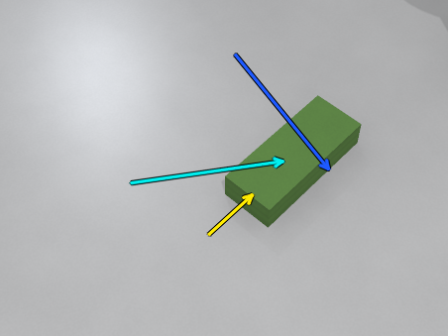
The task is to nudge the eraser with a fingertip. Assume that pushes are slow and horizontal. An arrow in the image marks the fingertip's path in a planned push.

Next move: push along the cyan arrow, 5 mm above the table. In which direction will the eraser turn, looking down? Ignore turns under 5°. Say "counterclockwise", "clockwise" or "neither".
counterclockwise
